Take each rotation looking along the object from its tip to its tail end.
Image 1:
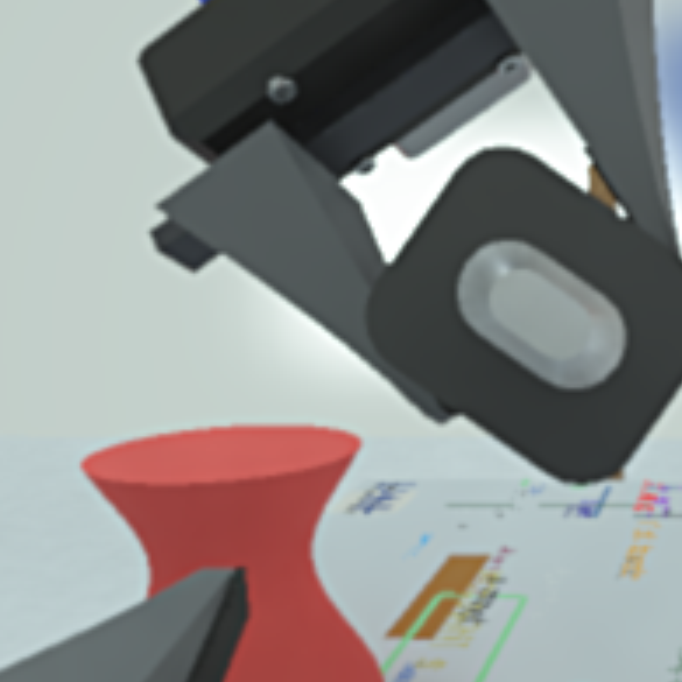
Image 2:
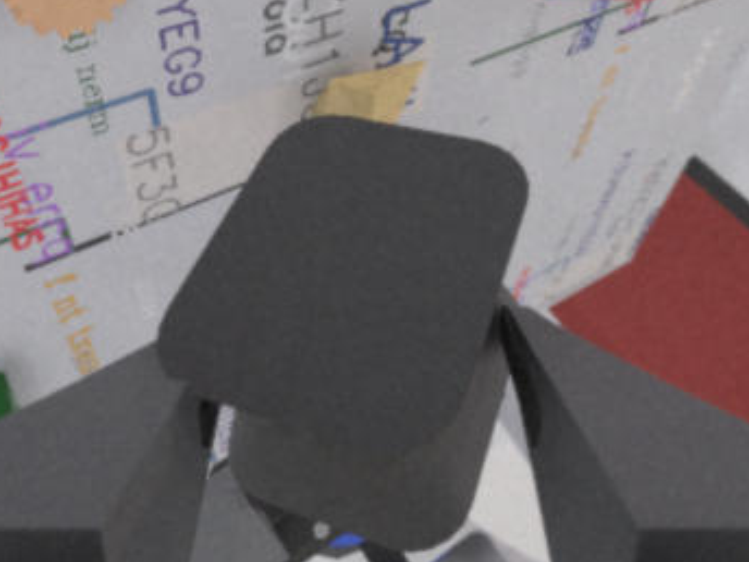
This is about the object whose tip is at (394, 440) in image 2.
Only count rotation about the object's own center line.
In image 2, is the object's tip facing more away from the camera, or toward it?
away

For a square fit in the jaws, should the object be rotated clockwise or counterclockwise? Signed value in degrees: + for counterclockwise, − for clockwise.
-21
